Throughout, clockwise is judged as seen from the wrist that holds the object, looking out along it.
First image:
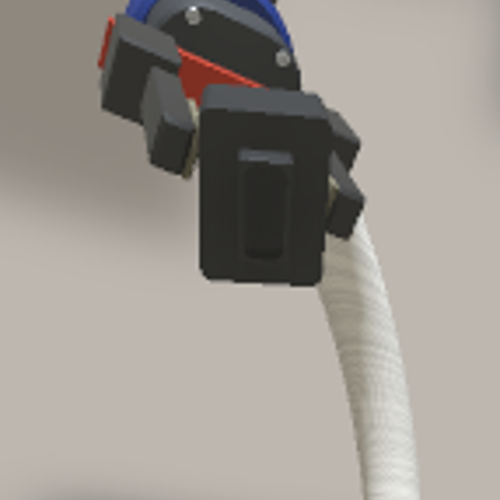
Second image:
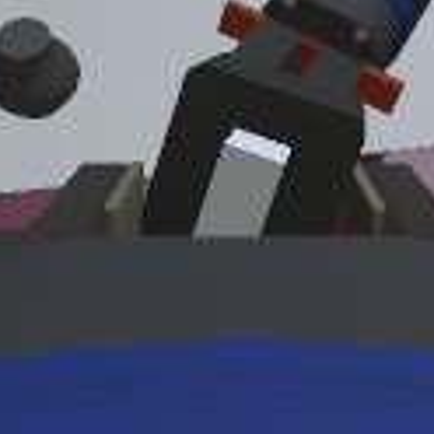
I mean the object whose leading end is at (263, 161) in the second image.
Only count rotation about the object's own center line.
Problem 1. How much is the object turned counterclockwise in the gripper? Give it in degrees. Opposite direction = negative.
-19
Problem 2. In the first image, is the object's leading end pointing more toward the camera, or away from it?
Toward
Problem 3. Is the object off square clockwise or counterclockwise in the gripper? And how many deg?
19 deg clockwise
